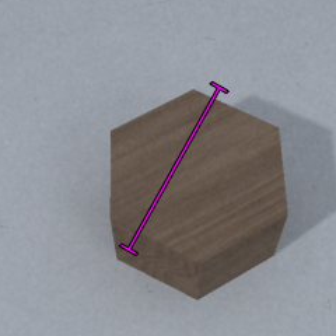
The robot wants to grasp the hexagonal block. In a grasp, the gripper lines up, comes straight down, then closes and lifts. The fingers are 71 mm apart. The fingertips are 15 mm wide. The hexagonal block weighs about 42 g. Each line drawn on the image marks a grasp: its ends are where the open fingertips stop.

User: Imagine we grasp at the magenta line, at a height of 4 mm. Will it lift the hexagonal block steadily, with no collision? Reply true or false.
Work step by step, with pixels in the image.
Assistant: Open fingertips: (128, 249) and (219, 87)
Way in: a finger hits the hexagonal block at (145, 224).
Answer: false
